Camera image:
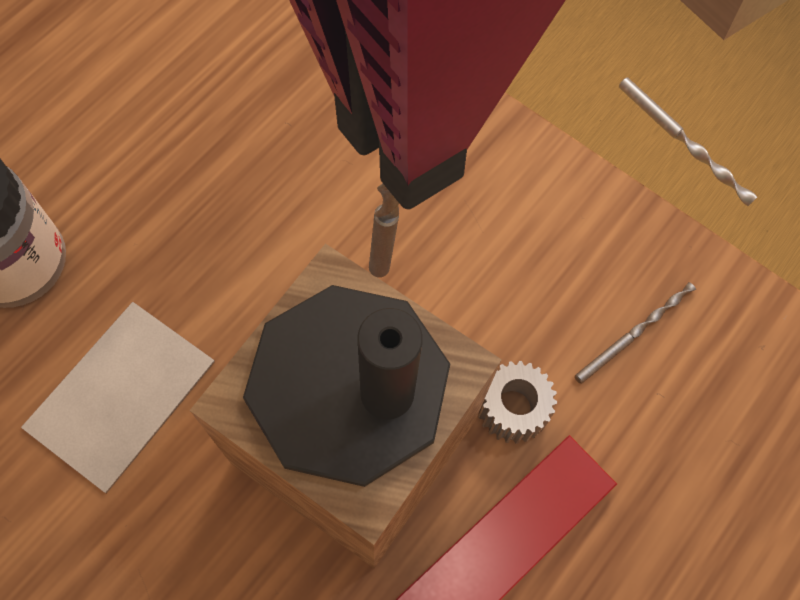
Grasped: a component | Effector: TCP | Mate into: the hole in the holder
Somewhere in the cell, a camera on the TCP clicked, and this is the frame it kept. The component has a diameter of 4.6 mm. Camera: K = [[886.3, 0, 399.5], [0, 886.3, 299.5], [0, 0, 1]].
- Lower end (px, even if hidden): (379, 268)
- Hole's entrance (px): (390, 337)
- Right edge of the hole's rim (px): (400, 338)
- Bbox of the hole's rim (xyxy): [379, 328, 400, 347]
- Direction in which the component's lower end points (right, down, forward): [-0.07, 0.29, 0.96]
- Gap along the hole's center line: 37.7 mm
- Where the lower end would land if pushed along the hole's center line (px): (378, 327)
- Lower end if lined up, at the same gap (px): (392, 280)
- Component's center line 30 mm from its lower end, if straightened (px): (379, 202)
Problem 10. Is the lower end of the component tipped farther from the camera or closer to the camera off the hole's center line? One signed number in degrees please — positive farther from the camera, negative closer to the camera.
4.7
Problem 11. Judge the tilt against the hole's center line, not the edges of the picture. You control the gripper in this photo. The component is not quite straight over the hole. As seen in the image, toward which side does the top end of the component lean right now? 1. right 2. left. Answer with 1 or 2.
1
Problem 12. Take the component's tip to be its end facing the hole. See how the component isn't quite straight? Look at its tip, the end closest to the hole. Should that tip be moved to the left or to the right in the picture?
Right
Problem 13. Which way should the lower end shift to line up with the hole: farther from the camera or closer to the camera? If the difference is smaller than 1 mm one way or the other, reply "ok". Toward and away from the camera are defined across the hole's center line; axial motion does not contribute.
Closer
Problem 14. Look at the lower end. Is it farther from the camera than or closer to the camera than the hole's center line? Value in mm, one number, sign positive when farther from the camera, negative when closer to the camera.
2.8
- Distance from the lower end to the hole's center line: 4.1 mm
